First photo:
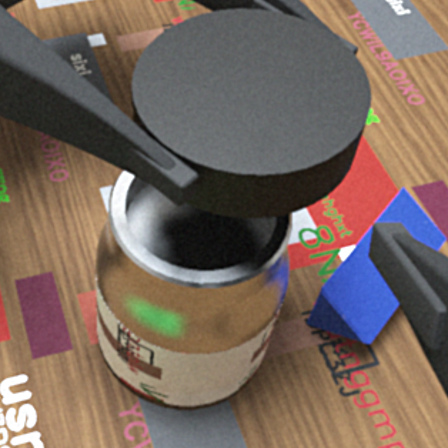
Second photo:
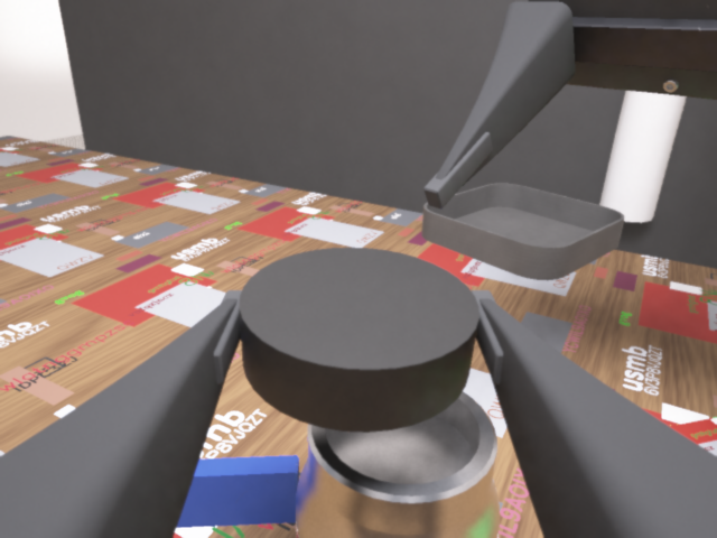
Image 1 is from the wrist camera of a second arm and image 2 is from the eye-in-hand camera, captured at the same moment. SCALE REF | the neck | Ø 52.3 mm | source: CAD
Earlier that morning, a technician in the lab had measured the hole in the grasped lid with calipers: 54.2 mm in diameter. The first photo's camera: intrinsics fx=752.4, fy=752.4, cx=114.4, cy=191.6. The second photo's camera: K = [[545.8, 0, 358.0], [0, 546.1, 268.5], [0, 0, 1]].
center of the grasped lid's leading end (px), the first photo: (243, 130)
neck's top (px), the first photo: (200, 206)
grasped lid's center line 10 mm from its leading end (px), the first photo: (247, 103)
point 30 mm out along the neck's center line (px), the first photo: (211, 134)
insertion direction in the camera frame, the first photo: [0.00, 0.61, 0.79]
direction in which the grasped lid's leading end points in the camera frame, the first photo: [0.04, 0.62, 0.78]
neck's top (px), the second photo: (401, 424)
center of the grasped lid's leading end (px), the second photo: (356, 352)
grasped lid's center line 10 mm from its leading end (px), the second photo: (358, 320)
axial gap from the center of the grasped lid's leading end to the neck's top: 22.6 mm
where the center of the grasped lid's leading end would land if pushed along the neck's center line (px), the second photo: (354, 421)
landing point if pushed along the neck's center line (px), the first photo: (232, 183)
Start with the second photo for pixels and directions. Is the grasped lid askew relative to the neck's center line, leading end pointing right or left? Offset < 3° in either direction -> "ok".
ok
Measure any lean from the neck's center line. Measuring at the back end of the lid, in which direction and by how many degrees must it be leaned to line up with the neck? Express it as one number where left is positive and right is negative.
+2°
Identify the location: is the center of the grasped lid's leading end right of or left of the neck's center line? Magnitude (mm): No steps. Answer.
13.0 mm left
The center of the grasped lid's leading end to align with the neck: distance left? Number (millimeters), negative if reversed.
-13.0
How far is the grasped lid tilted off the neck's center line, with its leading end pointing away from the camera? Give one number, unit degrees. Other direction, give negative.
+2
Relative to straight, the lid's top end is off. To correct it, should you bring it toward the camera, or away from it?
away
